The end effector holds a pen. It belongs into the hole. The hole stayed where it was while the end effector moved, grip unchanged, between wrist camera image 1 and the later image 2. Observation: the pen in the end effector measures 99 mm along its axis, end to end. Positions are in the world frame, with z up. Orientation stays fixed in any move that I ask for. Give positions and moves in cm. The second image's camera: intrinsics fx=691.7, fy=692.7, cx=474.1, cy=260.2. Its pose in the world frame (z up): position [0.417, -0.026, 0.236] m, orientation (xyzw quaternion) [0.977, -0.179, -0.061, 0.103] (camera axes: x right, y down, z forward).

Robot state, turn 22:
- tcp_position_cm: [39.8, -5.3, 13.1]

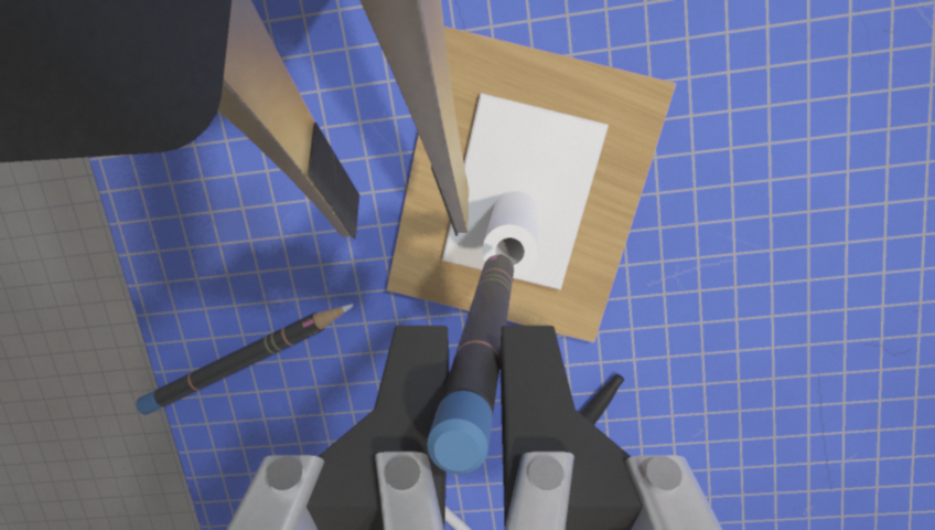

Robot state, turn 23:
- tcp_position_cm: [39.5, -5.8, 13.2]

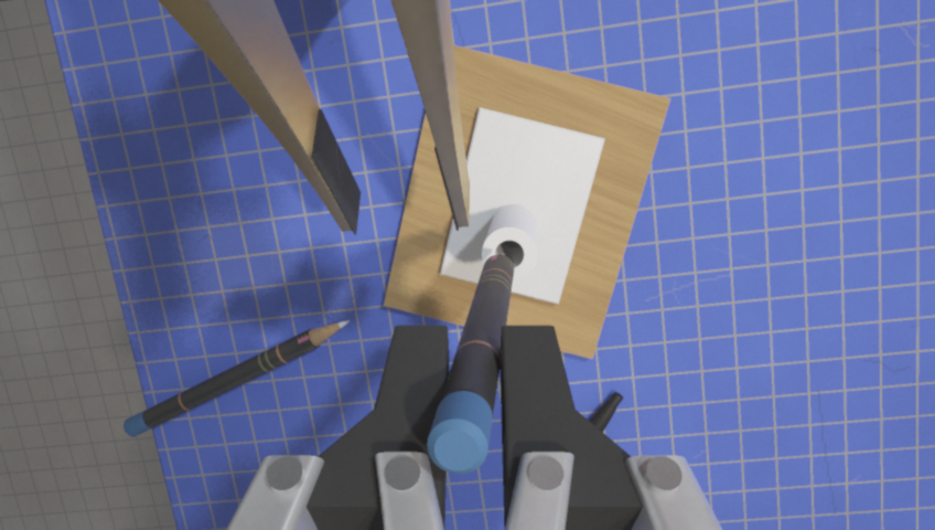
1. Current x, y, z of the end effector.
[39.5, -5.8, 13.2]
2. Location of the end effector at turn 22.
[39.8, -5.3, 13.1]
